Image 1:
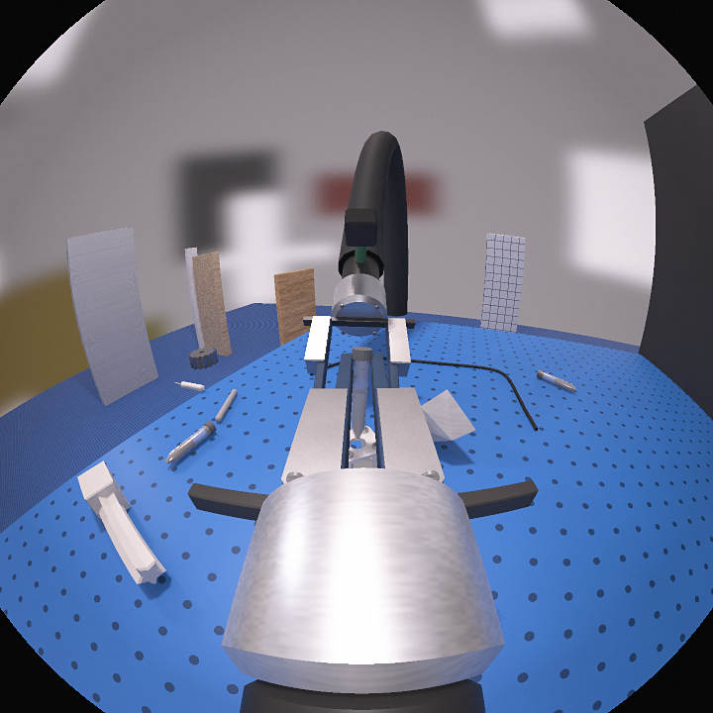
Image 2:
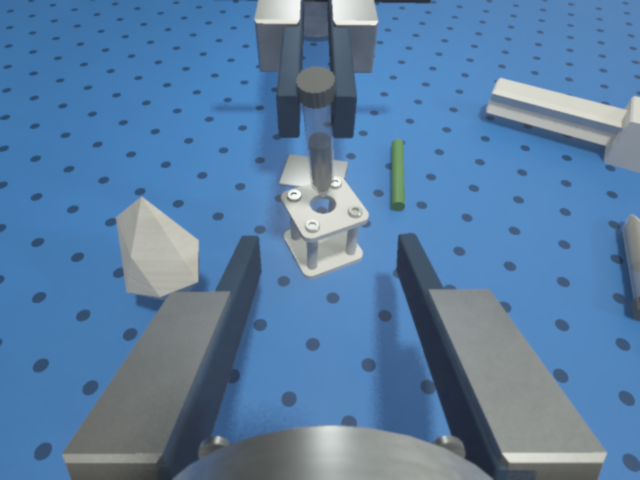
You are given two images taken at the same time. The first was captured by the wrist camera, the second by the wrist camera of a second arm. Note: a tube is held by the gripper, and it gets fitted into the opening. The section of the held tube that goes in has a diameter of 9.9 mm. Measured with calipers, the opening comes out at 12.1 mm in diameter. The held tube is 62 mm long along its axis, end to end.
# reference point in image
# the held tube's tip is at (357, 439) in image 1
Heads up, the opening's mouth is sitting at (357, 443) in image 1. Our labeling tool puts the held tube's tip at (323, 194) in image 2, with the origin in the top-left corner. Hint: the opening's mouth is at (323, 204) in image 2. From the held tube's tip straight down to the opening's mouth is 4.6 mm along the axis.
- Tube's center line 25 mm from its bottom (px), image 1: (359, 405)
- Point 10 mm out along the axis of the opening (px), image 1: (357, 432)
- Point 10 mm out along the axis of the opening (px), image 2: (323, 187)
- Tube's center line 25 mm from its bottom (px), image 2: (320, 157)
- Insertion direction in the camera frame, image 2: [-0.02, 0.64, 0.77]
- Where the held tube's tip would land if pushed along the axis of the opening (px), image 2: (323, 202)
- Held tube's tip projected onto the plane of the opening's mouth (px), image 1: (357, 444)
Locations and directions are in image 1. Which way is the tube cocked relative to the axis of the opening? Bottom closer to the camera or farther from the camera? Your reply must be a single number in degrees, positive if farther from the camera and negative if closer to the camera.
-10
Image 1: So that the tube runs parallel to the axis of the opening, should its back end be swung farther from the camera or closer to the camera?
Closer
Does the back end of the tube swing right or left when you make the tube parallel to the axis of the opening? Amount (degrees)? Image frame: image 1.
4 degrees left
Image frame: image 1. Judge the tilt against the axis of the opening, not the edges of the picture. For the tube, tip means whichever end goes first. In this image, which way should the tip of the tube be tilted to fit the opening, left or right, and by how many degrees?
Right, 4 degrees
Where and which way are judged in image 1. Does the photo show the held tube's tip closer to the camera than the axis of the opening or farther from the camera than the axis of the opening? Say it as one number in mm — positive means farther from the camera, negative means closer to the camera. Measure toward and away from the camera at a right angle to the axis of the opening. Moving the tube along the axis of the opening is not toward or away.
-1.2
